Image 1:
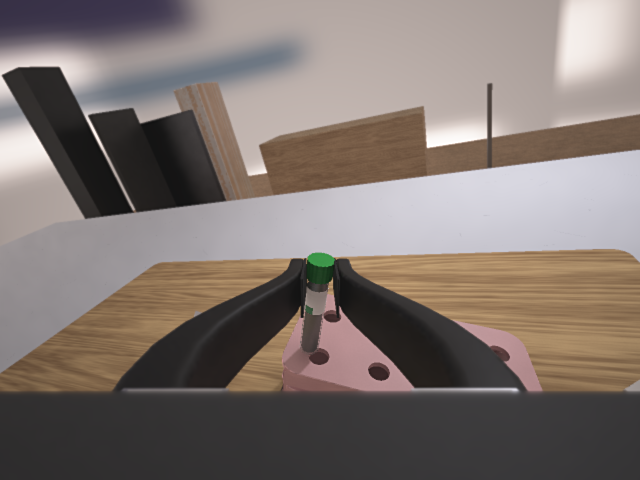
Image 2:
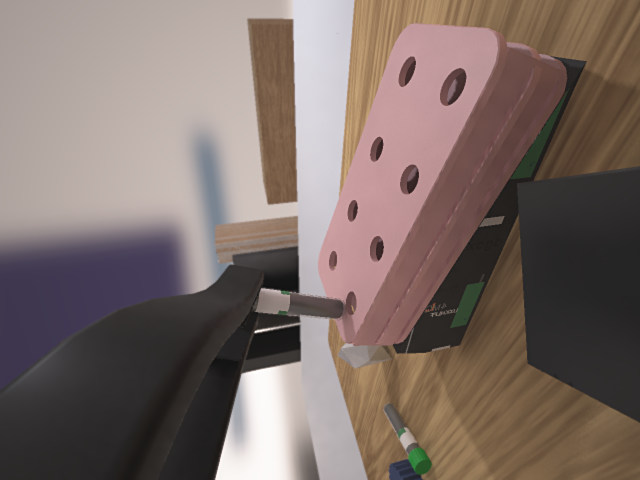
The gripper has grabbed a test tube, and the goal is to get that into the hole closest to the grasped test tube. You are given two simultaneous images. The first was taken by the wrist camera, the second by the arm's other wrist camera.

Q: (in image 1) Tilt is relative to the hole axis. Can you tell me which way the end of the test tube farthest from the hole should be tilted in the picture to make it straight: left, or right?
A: Left
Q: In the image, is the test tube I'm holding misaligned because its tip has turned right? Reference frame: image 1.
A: No
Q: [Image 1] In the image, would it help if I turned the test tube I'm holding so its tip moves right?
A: Yes
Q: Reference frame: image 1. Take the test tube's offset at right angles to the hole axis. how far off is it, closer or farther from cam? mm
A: farther, 3.2 mm
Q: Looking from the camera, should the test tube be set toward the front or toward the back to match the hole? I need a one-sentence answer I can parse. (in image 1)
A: It should be set toward the front.
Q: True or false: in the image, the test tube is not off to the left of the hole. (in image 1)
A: False
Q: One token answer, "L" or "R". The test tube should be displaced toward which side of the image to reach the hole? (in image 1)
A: R
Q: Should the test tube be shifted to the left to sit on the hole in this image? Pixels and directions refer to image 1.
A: No
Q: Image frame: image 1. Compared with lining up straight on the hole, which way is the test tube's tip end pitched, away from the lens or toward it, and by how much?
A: Toward the lens, 2°
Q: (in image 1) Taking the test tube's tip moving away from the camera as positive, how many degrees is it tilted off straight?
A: -2°
